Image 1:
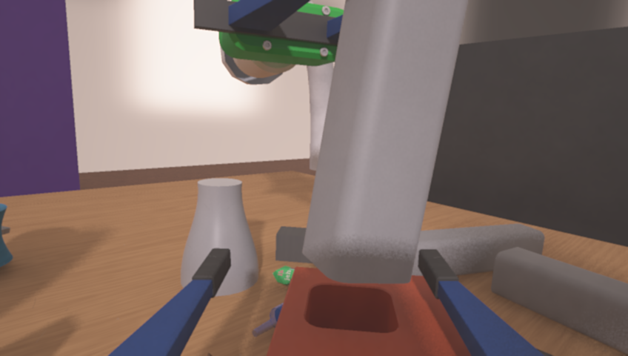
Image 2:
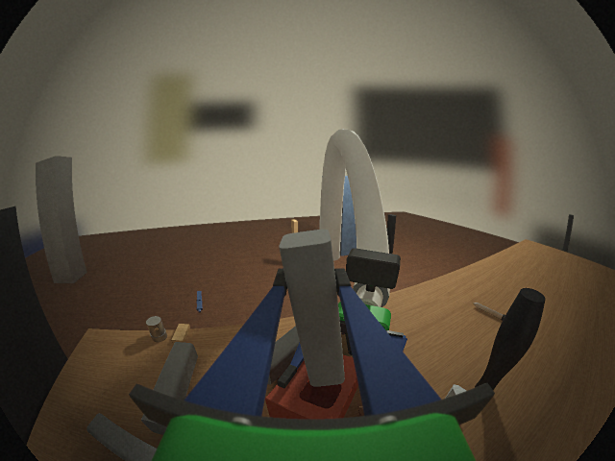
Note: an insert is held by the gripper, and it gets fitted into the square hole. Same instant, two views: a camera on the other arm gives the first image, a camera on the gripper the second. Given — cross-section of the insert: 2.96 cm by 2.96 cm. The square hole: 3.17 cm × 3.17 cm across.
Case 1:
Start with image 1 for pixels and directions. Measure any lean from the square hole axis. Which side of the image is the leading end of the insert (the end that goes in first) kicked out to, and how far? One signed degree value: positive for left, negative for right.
7°

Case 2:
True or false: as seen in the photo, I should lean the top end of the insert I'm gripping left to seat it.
True

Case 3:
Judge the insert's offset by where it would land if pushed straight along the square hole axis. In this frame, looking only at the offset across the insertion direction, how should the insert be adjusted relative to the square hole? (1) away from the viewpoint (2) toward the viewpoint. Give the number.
1

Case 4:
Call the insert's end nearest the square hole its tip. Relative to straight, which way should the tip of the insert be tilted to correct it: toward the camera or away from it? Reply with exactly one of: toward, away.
away

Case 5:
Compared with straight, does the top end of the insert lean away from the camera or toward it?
away

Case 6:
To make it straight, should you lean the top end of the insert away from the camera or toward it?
toward
